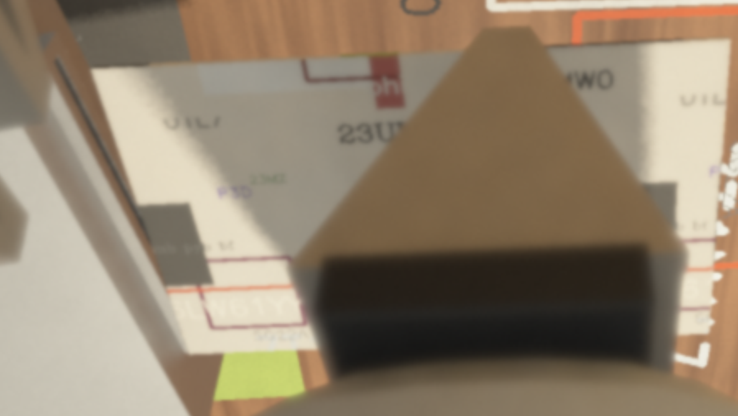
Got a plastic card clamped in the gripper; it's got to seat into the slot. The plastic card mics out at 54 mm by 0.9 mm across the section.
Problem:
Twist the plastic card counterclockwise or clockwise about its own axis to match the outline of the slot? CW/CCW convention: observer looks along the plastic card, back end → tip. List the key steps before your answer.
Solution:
Across its tip, its midline runs from [94, 76] to [187, 346]
Matched to the slot, that would run from [90, 83] to [189, 338]
So it's rolled about 4° clockwise
So: Counterclockwise

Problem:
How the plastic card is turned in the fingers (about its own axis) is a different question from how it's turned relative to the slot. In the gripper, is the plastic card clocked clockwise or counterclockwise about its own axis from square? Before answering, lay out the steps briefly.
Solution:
Across its tip, its midline runs from [94, 76] to [187, 346]
Square in the fingers, that would run from [82, 97] to [194, 324]
So it's rolled about 10° clockwise
So: Clockwise

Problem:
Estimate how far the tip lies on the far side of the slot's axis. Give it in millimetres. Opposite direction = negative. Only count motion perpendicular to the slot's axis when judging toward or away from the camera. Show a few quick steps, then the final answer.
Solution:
Tip at [145, 224], slot at [134, 207]
Gap along the axis ≈ 2.8 mm
Pushed straight in, it lands at [127, 227]
Its miss has a component of 9.7 px closer to the camera
Scale that way ≈ 2.96 px/mm
Offset = 9.7 / 2.96 = 3.3 mm
So: -3.3

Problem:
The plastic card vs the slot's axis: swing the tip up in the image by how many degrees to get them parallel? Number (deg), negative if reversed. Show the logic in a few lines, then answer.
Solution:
Tip at [145, 224]
50 mm back along its center line: [476, 210]
If it were straight, that would be at [472, 172]
The difference has a component of 38.5 px down in the image
At about 6.7 px/mm, that's 38.5 / 6.7 = 5.7 mm
Its back end leans asin(5.7 / 50) = 7° that way, so its tip points up in the image
So: -7
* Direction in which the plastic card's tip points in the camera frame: [-1.00, 0.04, 0.02]
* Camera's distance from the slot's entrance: 16.0 cm
